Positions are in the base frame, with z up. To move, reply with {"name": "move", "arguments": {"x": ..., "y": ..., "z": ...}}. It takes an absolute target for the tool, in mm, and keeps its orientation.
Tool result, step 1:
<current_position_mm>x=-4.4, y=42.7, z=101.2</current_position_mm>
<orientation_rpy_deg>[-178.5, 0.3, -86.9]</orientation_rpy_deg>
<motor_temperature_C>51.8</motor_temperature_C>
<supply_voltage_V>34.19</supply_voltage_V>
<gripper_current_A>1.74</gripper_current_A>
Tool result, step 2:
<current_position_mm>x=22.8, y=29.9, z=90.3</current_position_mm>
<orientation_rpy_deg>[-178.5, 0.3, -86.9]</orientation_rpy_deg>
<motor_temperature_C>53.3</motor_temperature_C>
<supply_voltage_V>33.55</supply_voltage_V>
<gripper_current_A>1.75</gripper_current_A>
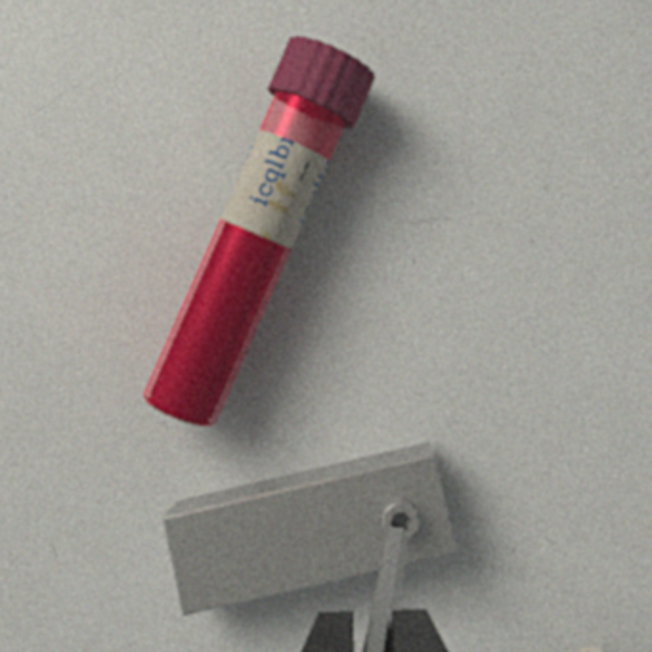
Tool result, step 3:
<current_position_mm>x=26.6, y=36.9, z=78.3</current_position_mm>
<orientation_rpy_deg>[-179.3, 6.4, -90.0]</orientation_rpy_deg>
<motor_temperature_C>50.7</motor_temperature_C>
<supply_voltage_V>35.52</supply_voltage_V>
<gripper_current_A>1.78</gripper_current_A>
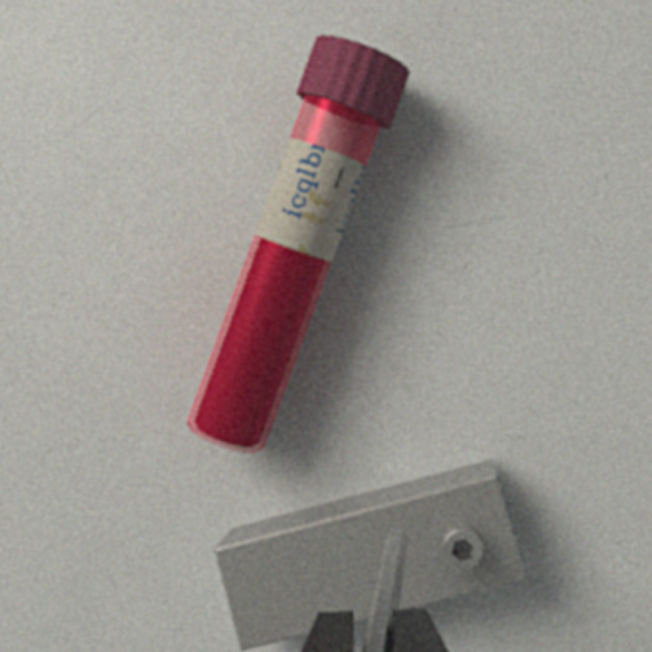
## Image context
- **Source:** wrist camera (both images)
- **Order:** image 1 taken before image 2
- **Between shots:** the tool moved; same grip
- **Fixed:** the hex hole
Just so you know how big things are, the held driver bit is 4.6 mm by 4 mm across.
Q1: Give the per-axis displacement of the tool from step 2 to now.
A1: x=3.8, y=7.0, z=-12.0

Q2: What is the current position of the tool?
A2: x=26.6, y=36.9, z=78.3

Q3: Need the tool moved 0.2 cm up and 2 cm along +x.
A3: {"name": "move", "arguments": {"x": 46.6, "y": 36.9, "z": 80.3}}
